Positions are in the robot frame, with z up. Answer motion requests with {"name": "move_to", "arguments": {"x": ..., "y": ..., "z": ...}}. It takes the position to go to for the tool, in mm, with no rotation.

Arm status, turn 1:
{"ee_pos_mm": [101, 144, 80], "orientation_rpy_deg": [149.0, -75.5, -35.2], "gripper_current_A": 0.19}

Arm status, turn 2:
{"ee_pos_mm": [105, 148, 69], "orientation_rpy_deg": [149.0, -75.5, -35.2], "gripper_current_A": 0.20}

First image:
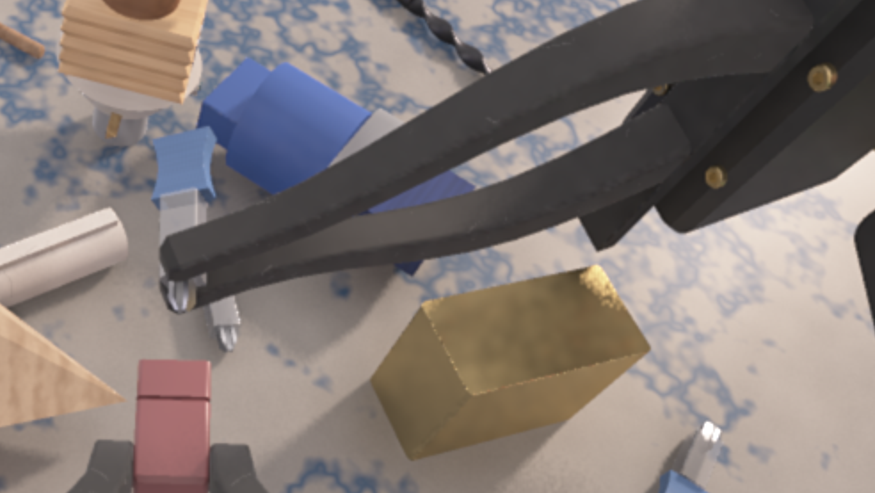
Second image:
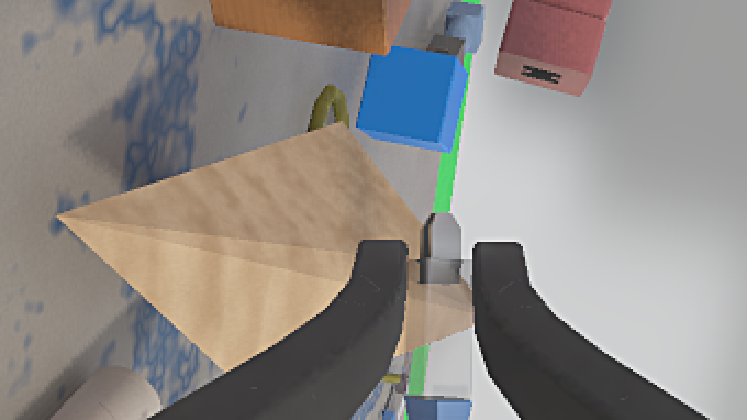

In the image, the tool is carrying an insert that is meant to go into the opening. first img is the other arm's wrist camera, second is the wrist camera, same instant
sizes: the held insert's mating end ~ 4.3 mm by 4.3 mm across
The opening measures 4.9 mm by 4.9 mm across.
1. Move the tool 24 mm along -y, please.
{"name": "move_to", "arguments": {"x": 105, "y": 124, "z": 69}}
